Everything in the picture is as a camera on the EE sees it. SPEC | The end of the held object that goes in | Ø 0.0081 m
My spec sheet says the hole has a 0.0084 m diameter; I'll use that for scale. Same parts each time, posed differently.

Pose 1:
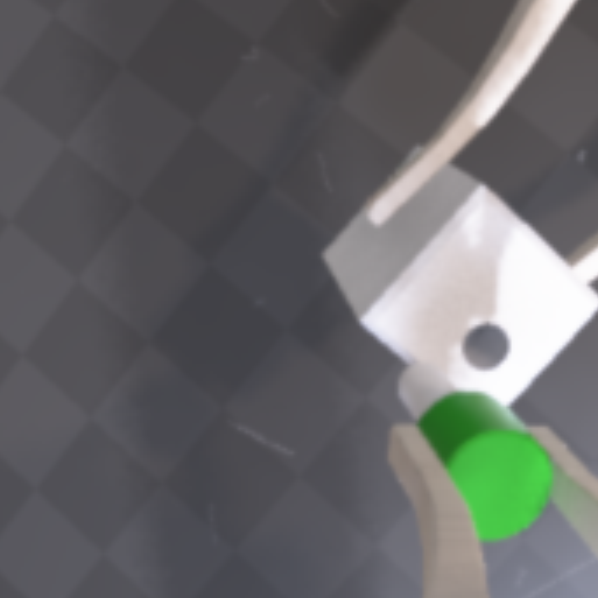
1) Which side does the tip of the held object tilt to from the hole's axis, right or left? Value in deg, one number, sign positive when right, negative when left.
-3

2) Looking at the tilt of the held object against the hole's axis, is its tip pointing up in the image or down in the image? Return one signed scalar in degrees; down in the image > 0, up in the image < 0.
0

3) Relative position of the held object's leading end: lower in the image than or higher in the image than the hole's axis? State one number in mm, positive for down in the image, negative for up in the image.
6.7

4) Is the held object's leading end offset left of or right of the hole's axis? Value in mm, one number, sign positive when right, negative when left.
-10.4
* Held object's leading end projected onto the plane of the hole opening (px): (421,384)

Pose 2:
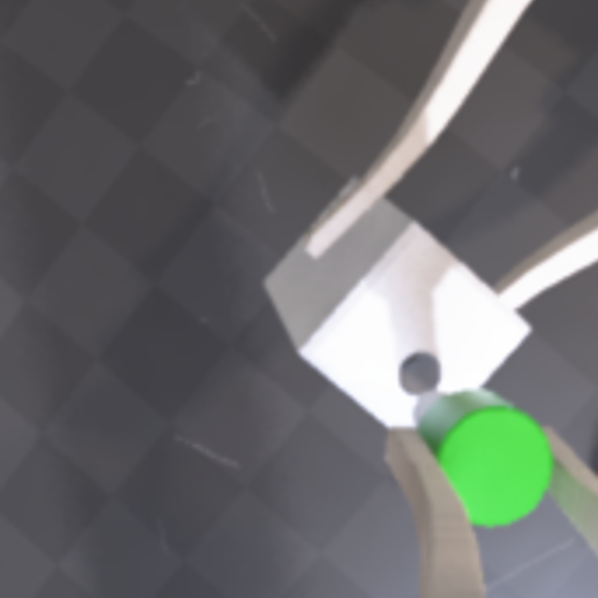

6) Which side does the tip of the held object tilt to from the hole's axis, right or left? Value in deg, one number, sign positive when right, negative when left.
5

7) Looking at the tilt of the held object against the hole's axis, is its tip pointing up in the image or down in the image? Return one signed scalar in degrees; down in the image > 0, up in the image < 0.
11

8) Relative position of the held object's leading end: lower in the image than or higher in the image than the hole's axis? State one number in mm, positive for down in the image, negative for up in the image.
3.0
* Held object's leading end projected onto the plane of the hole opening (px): (418,391)

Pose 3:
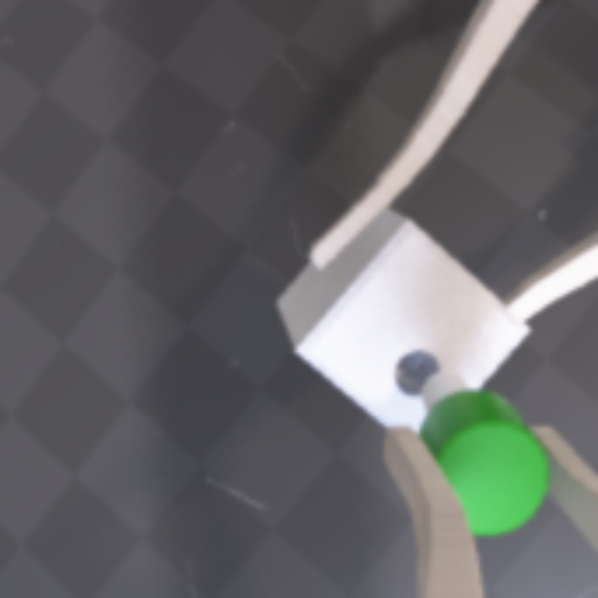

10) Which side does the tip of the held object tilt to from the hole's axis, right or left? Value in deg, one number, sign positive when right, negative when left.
3

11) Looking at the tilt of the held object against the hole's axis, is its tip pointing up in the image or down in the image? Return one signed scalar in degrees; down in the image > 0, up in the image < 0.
-2

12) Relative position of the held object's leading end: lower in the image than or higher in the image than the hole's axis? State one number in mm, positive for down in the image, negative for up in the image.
0.9

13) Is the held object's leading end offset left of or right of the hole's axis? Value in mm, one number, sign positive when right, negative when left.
2.7
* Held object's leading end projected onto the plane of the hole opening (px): (432,379)

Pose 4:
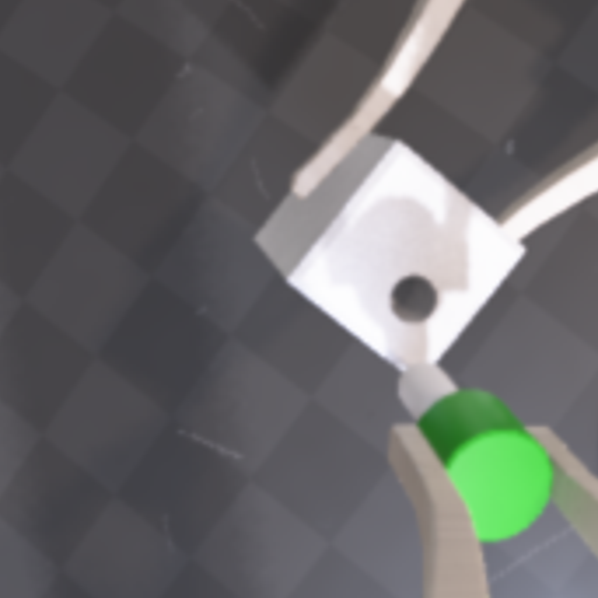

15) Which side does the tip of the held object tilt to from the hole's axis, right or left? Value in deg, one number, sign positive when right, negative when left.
0

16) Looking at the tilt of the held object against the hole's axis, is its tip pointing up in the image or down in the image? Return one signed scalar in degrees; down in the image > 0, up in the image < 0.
-4

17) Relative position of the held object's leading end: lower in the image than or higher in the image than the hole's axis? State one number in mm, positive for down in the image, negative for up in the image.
12.5
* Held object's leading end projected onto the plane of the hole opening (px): (409,371)

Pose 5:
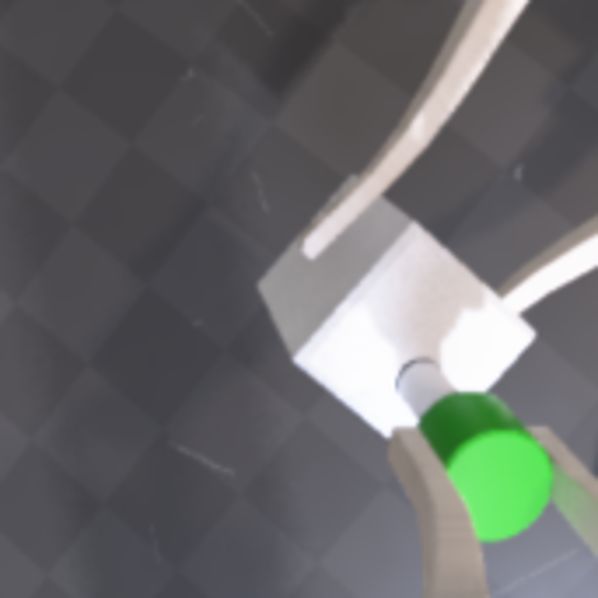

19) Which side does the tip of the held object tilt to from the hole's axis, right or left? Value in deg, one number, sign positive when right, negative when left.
0

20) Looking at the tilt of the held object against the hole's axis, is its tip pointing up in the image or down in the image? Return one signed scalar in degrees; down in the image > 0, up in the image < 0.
0

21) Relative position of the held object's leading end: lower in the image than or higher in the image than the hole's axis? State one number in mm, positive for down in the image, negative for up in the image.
0.0

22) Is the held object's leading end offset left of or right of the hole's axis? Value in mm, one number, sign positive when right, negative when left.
0.0
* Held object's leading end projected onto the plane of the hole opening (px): (420,382)

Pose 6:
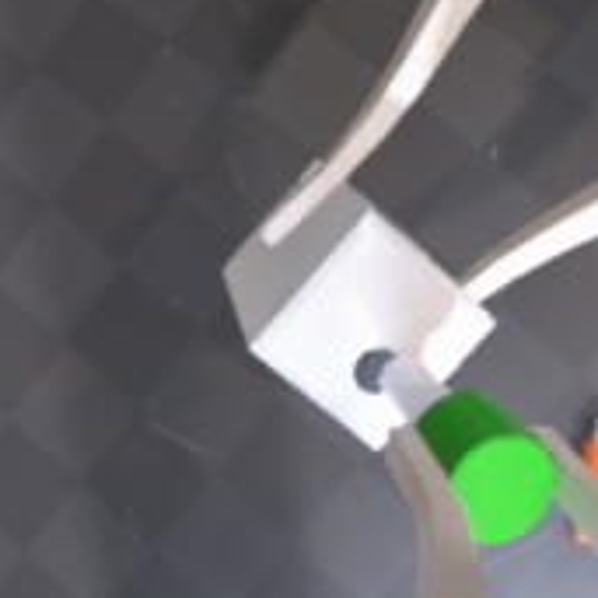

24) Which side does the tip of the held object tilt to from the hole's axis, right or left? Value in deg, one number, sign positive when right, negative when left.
-6

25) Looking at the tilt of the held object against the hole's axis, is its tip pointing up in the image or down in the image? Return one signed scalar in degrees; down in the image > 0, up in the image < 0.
-1

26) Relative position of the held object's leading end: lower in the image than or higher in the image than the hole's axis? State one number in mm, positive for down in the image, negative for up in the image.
0.0

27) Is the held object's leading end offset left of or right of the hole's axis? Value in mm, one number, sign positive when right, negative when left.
3.7
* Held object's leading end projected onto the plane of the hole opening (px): (398,371)
